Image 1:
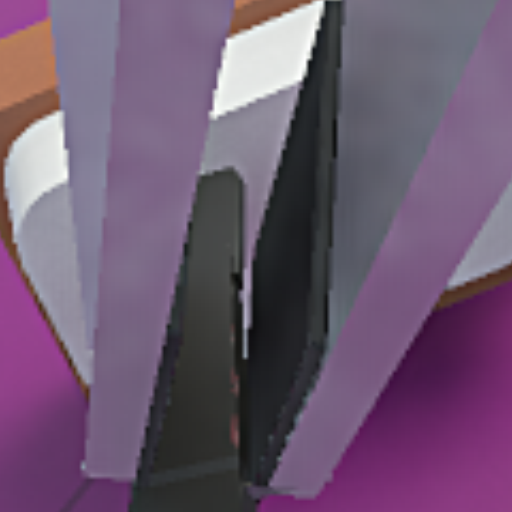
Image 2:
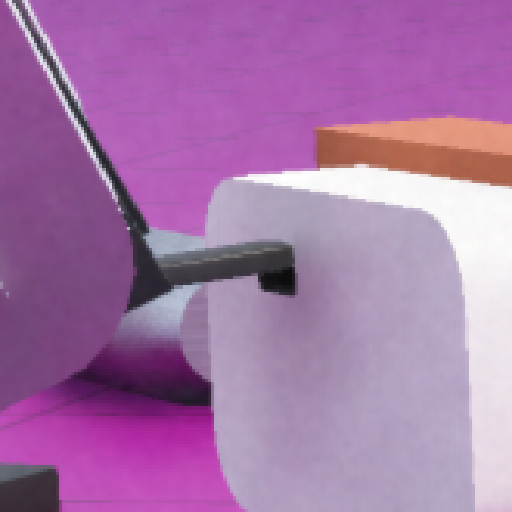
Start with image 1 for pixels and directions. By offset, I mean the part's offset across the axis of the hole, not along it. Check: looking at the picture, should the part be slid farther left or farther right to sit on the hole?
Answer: Farther left
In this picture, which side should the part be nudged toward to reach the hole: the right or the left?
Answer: It should be nudged toward the left.
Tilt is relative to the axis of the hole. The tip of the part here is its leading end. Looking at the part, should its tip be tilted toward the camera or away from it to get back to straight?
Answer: away
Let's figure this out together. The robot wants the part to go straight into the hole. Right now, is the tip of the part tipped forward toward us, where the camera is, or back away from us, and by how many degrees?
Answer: Forward toward us, 6 degrees.
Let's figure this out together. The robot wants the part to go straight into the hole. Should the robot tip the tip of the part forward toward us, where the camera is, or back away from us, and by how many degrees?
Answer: Back away from us, 6 degrees.
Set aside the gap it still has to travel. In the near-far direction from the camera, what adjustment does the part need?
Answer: Move it farther from the camera.
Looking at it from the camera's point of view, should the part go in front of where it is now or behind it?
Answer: behind
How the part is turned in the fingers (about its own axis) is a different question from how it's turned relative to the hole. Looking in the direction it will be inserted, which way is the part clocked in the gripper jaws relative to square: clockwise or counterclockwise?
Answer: Counterclockwise
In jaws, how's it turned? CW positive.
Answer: -27°
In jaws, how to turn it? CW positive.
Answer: +27°
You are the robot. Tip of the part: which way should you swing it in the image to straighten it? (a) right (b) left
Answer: b
